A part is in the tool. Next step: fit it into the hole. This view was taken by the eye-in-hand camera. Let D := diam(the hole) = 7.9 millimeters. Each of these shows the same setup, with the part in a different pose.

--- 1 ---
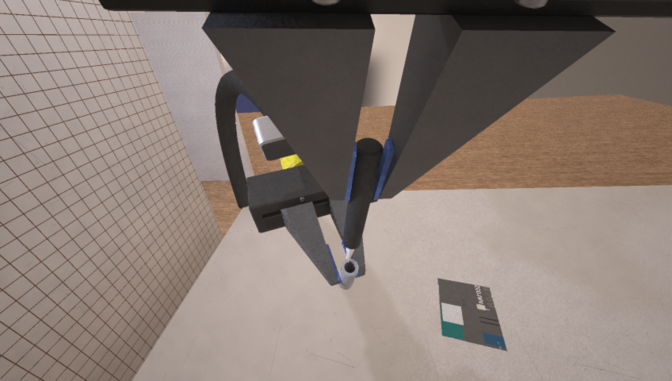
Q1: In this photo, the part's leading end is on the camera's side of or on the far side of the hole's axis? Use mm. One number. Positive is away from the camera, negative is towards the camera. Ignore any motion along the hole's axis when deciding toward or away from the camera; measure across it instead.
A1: 3.5
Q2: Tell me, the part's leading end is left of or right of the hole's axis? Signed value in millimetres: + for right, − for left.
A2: -2.3
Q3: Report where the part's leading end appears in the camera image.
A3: (347, 261)

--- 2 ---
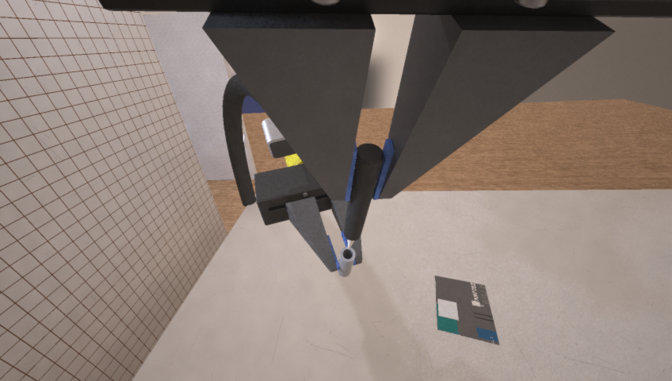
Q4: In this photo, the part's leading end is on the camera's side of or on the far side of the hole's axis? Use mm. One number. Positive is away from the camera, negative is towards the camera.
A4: 0.0
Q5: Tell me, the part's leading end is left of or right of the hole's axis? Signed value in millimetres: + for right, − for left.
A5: 0.0
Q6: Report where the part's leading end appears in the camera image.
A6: (349, 248)

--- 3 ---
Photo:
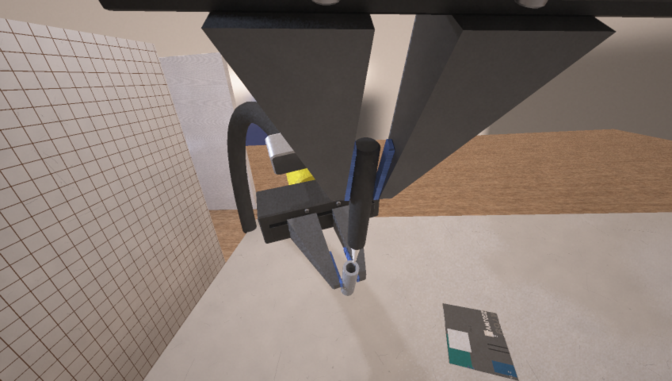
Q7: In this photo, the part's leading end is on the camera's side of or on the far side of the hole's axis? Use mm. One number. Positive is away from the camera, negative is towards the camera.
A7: -0.6
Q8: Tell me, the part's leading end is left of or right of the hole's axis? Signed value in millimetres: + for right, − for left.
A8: 1.5
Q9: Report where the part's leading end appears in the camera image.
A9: (354, 262)

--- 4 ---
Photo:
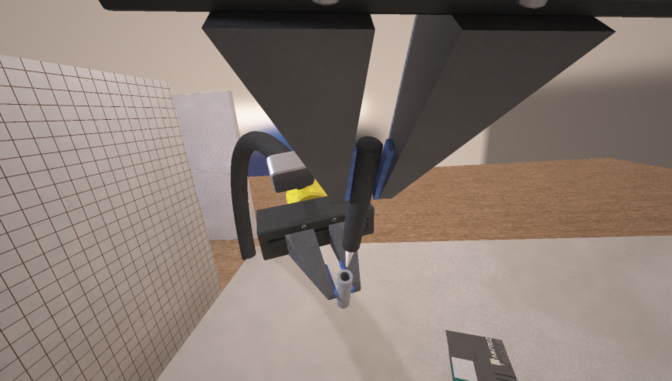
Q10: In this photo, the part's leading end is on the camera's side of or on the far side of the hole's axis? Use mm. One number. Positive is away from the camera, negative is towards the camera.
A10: -4.6
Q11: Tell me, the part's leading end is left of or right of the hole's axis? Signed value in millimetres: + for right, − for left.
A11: 0.7
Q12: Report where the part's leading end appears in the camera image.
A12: (346, 266)

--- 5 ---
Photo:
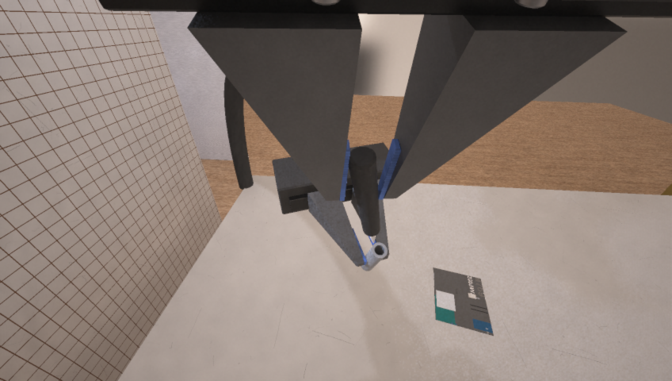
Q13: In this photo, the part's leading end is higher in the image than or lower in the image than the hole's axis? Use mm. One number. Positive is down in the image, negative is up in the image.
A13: -3.7
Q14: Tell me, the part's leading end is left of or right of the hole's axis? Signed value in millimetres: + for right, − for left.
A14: -6.3
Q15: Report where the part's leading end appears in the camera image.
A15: (373, 242)

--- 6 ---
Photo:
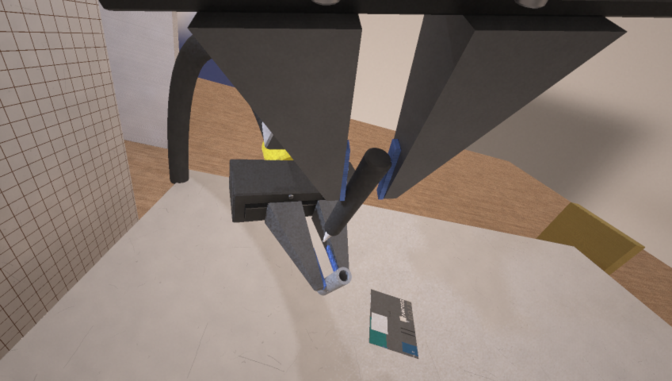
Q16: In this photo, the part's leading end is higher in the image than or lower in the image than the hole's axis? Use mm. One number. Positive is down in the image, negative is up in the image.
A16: -22.4
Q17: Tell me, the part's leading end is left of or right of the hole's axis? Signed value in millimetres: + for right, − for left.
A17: -16.6
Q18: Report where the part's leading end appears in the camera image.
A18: (323, 241)

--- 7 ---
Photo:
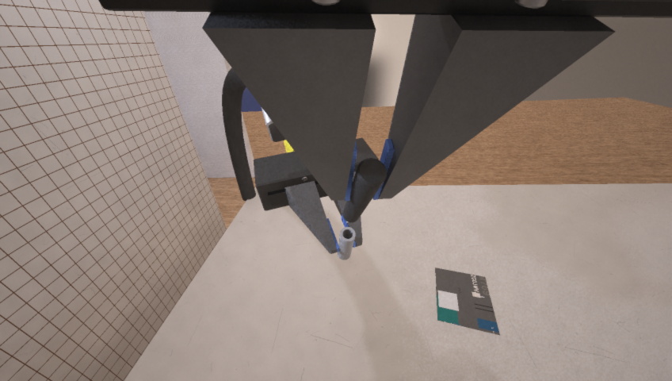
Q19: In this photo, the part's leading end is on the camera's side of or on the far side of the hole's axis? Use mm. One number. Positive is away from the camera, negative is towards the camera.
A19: 7.5
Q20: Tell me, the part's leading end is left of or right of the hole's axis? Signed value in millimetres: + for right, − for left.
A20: -1.7
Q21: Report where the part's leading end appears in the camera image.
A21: (347, 221)
